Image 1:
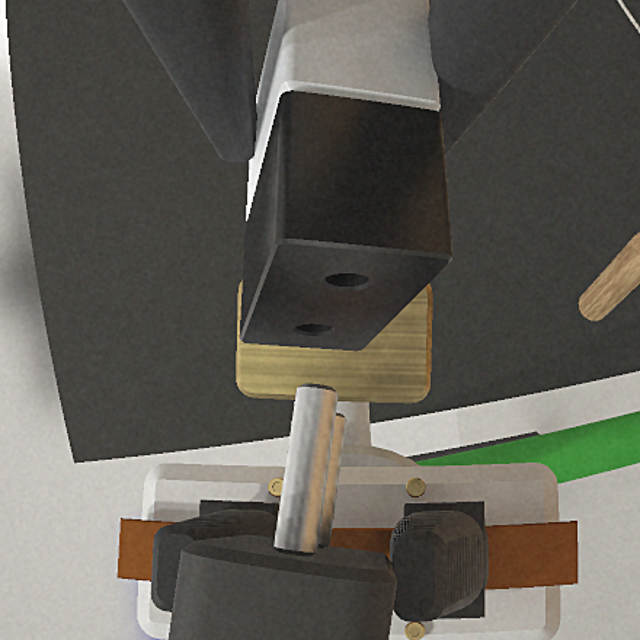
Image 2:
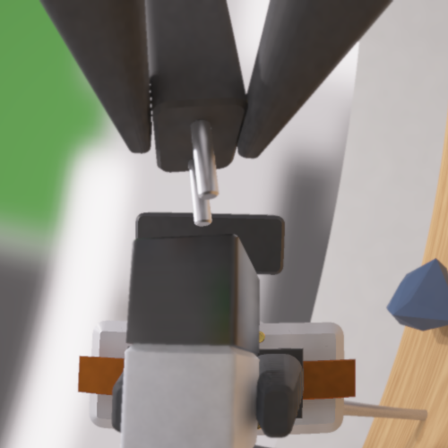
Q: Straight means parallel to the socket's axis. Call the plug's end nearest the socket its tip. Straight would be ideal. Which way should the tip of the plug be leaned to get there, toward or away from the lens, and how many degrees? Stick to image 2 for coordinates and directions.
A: Toward the lens, 2.3°
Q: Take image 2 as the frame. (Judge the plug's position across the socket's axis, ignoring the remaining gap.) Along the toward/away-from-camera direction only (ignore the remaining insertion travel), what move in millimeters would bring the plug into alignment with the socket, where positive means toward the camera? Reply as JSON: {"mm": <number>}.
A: {"mm": 2.5}
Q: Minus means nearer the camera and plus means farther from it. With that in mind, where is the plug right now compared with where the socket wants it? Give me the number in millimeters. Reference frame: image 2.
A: +2.5 mm
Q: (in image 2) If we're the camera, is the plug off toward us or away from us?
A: away from us
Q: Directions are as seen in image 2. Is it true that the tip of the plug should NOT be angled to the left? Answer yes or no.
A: no
